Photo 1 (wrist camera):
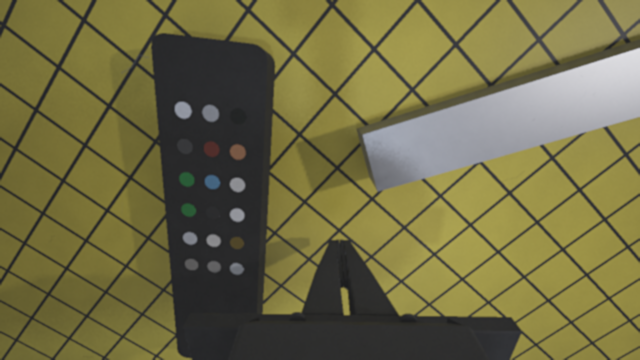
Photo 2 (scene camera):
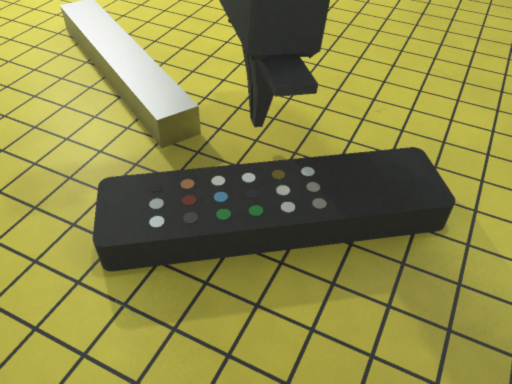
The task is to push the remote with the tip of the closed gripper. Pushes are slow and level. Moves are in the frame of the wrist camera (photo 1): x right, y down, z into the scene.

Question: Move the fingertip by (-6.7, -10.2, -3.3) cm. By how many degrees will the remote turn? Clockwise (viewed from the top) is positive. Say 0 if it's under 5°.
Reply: -17
